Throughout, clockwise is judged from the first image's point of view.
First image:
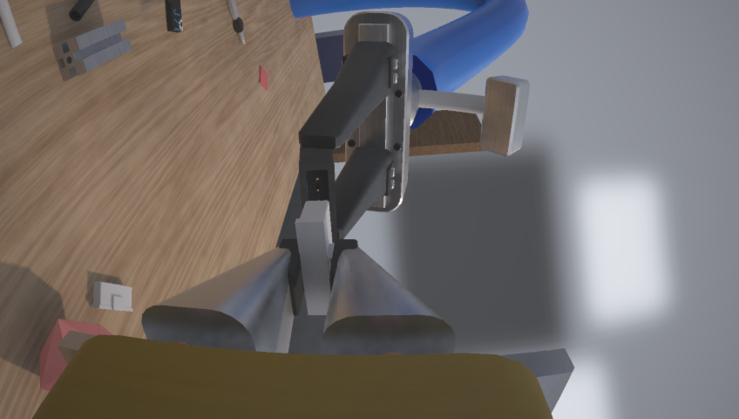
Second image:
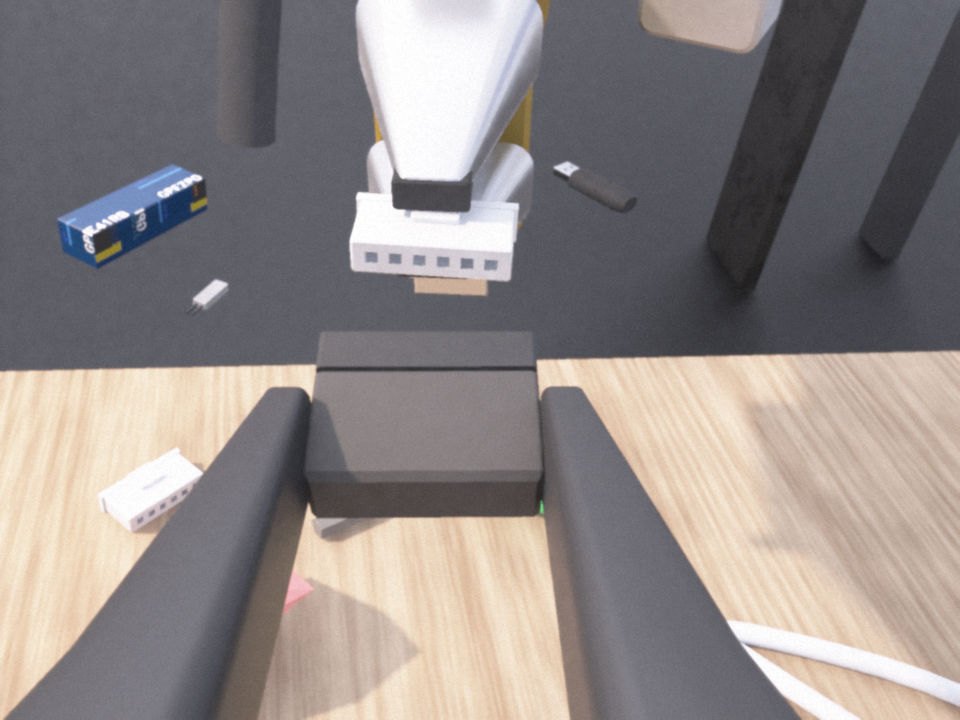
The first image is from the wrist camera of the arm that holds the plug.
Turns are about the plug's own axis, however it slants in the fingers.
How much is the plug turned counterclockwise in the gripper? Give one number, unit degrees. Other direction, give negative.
2
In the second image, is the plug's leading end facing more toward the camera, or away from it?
Toward
